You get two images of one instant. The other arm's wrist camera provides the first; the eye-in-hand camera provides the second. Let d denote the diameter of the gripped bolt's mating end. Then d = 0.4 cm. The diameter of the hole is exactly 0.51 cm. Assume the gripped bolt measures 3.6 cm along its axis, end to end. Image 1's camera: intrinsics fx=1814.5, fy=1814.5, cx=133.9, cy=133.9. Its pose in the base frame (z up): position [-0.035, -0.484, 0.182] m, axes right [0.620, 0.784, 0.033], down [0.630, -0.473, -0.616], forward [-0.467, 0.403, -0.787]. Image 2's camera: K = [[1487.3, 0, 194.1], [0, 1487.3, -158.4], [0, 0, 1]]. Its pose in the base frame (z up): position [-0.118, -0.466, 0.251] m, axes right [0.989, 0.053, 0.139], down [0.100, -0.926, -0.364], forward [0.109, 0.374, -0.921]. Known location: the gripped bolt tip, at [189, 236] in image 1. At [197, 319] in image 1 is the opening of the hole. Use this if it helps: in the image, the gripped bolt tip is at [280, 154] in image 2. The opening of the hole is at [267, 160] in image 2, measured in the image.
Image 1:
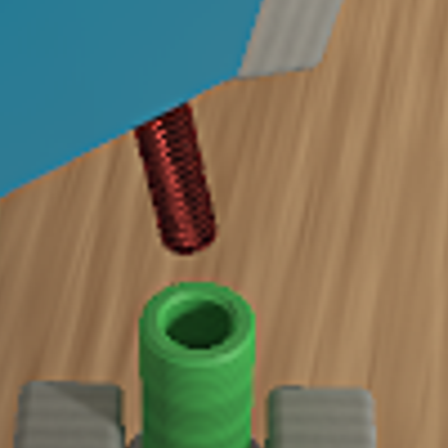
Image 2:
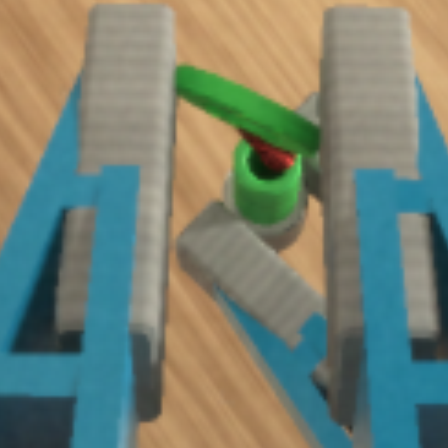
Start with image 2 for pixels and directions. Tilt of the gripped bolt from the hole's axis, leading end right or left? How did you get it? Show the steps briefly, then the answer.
Leading end at [280, 154]
30 mm back along its center line: [242, 107]
If it were straight, that would be at [287, 71]
The difference has a component of 45.0 px left
At about 10.35 px/mm, that's 45.0 / 10.35 = 4.3 mm
Its rear end leans asin(4.3 / 30) = 8° that way, so its leading end points right
=> right
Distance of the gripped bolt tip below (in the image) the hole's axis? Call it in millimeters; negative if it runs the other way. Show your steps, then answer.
Leading end at [280, 154], hole at [267, 160]
Gap along the axis ≈ 10.7 mm
Pushed straight in, it lands at [278, 177]
Its miss has a component of 17.6 px toward the bottom of the picture
Scale that way ≈ 8.14 px/mm
Offset = 17.6 / 8.14 = 2.2 mm
=> 2.2
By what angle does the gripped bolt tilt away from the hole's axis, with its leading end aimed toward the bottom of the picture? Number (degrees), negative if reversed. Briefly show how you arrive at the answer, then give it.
Leading end at [280, 154]
30 mm back along its center line: [242, 107]
If it were straight, that would be at [287, 71]
The difference has a component of 33.4 px toward the bottom of the picture
At about 10.0 px/mm, that's 33.4 / 10.0 = 3.3 mm
Its rear end leans asin(3.3 / 30) = 6° that way, so its leading end points toward the top of the picture
=> -6
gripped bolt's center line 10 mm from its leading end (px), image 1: [163, 122]
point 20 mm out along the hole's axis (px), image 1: [202, 108]
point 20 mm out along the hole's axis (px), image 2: [269, 112]
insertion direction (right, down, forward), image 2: [0.03, 0.45, 0.89]
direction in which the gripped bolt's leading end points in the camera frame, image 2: [0.17, 0.34, 0.92]
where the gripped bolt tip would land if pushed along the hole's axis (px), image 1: [187, 344]
